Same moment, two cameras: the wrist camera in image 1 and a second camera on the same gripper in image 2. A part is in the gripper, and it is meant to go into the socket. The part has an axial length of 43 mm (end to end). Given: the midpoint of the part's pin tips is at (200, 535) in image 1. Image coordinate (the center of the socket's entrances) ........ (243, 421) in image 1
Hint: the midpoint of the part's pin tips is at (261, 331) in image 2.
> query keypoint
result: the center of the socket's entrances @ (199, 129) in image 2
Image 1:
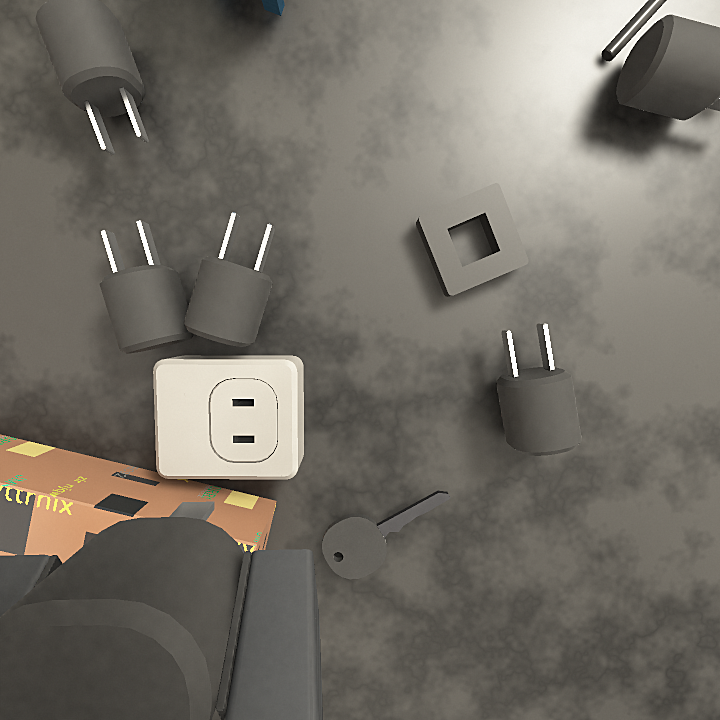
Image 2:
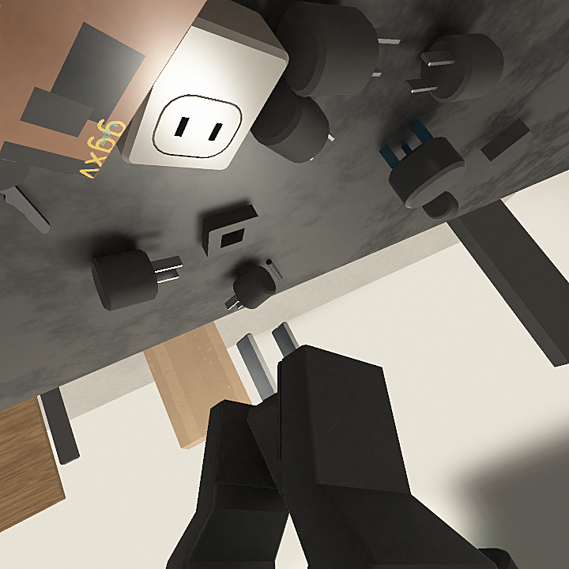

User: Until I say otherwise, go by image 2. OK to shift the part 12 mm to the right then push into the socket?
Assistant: Yes. It's already straight, so go ahead.
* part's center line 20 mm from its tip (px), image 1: (161, 592)
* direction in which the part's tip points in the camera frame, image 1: [-0.02, -0.08, 1.00]
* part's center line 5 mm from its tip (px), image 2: (269, 348)
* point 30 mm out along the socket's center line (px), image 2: (237, 200)
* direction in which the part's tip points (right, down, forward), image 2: [-0.45, -0.85, 0.28]
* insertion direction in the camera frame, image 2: [-0.46, -0.84, 0.30]
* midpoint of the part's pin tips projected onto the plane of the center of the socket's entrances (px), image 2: (167, 146)
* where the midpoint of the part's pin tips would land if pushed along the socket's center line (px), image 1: (267, 444)
